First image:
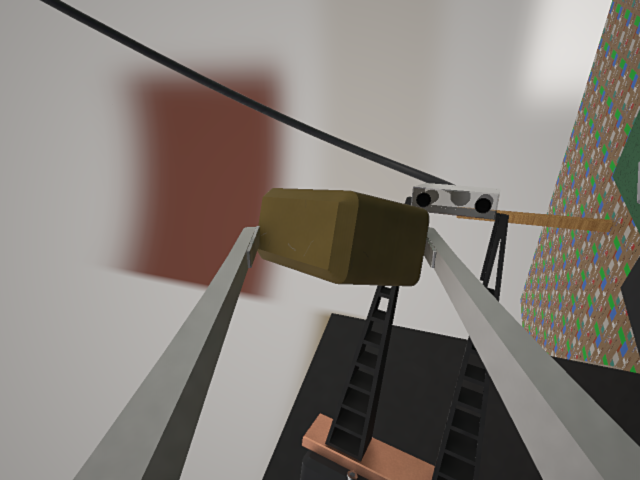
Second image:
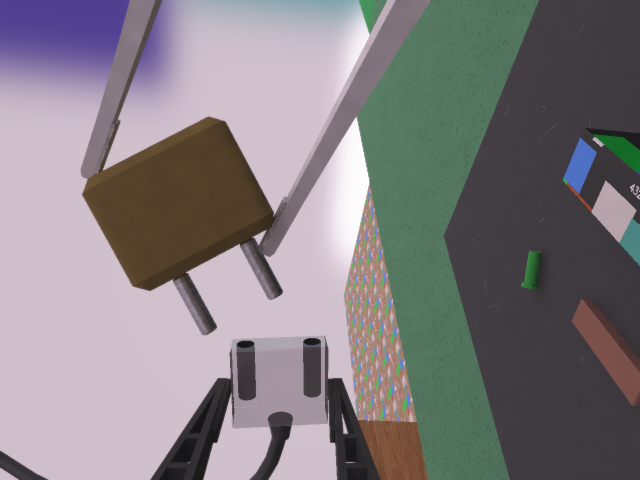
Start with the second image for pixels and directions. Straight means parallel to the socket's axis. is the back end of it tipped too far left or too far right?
left
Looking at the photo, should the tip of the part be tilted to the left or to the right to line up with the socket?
To the left.
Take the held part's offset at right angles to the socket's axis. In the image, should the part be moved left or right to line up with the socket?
Right
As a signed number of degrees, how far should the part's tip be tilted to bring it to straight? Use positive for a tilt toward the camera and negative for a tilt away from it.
-13.5°
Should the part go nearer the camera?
No
